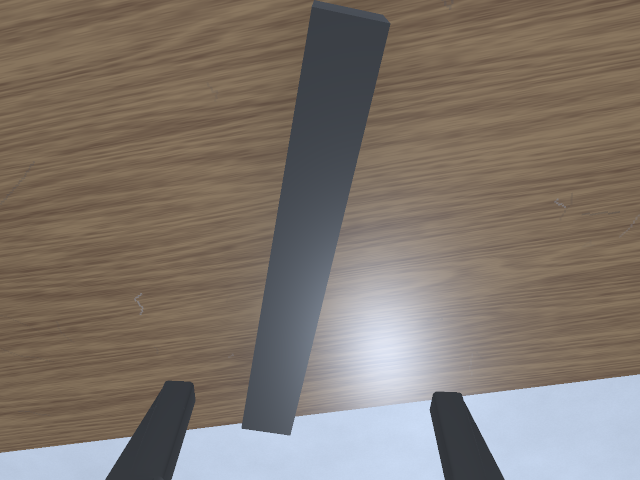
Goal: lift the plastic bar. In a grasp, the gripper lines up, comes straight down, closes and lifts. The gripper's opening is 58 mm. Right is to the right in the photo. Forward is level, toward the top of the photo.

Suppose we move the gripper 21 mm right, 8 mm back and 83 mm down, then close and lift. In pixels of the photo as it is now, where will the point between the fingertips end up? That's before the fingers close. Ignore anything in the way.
(371, 250)

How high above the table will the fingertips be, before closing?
7 mm

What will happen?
A finger hits the plastic bar on the way in.
